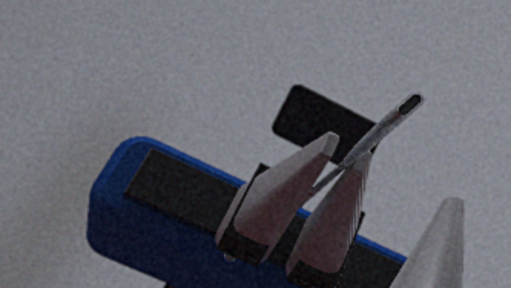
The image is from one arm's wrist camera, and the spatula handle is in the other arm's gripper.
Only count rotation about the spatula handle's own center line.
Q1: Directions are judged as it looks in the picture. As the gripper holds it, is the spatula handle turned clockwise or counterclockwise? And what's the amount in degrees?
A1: 23° clockwise
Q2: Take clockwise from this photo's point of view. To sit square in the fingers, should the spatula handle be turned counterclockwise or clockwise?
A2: Counterclockwise
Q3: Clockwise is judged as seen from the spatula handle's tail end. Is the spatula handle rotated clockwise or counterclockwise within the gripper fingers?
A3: Counterclockwise
